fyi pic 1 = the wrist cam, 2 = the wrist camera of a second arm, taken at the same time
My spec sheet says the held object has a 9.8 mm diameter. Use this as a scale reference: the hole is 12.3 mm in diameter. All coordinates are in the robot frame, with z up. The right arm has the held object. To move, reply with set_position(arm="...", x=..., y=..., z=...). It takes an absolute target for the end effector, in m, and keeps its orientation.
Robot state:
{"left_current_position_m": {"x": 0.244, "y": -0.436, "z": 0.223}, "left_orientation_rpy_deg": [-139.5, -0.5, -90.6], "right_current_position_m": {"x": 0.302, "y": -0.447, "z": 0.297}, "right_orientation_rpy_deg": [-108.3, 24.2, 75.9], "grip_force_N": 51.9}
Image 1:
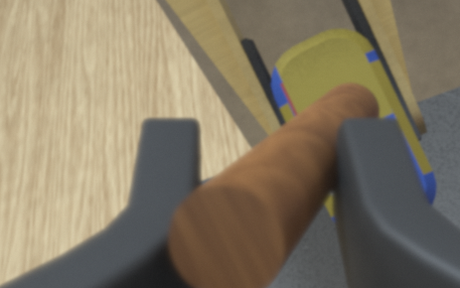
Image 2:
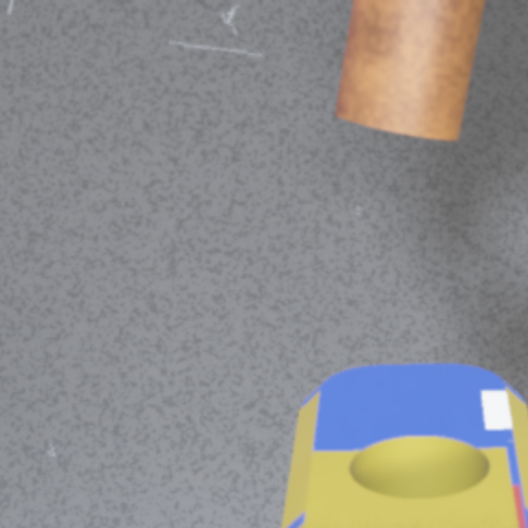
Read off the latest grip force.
51.9 N

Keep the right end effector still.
set_position(arm="right", x=0.302, y=-0.447, z=0.297)
